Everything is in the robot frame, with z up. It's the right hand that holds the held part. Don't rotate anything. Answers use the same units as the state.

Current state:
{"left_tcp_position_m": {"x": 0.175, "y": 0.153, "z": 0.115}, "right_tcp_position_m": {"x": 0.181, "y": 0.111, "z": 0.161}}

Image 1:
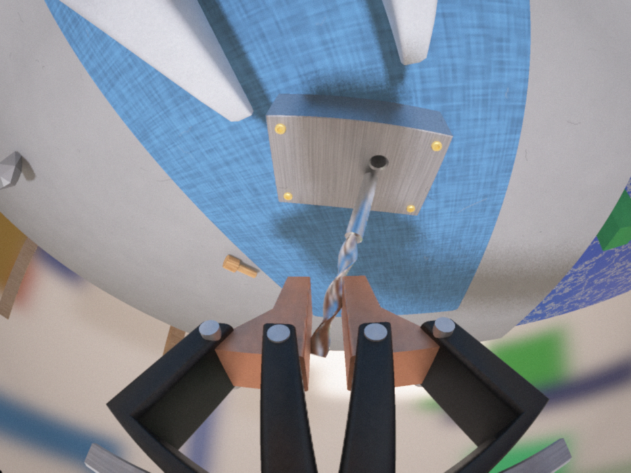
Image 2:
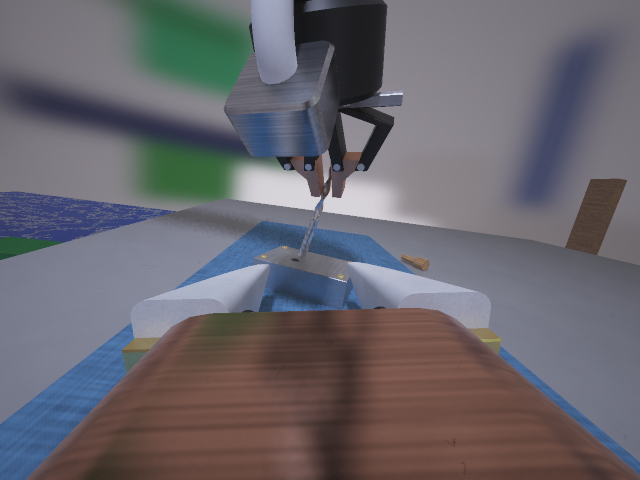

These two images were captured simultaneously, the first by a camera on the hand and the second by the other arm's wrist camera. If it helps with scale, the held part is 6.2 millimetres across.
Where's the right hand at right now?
{"x": 0.181, "y": 0.111, "z": 0.161}
